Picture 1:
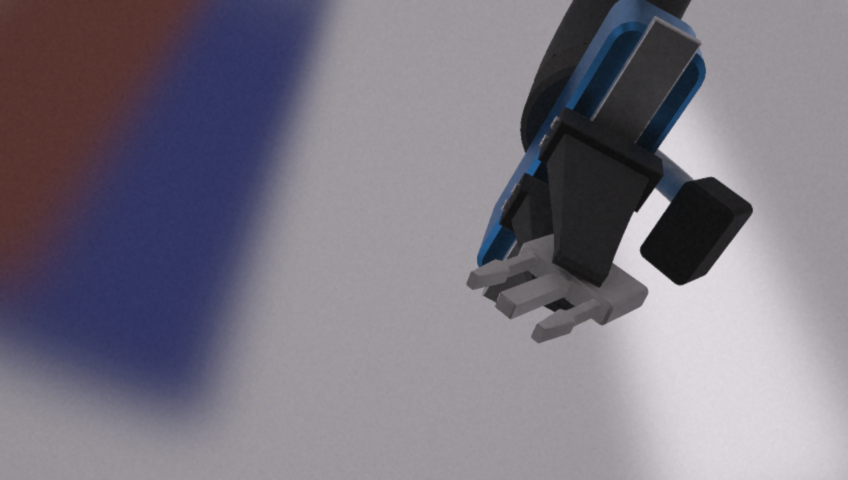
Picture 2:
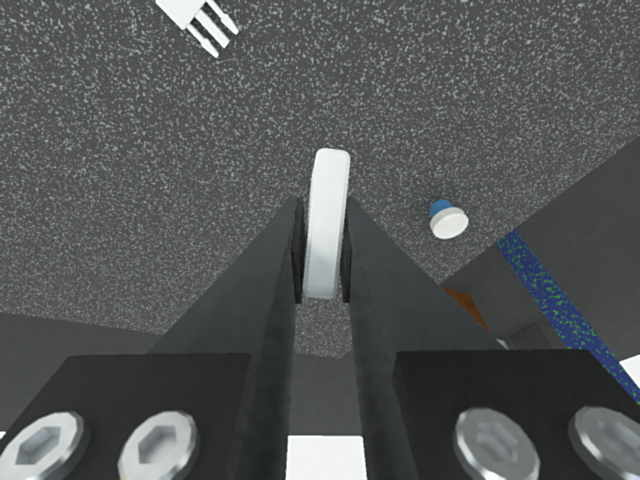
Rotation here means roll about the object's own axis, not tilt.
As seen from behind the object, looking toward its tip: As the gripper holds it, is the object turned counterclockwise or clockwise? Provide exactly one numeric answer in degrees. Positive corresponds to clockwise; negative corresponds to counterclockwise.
7
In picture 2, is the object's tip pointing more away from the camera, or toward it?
away
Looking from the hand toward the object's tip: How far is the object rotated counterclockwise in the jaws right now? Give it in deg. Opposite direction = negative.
-7
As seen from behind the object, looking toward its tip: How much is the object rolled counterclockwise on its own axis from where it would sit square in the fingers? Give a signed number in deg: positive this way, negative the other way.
-7
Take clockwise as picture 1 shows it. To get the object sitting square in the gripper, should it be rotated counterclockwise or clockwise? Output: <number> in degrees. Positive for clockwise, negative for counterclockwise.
7
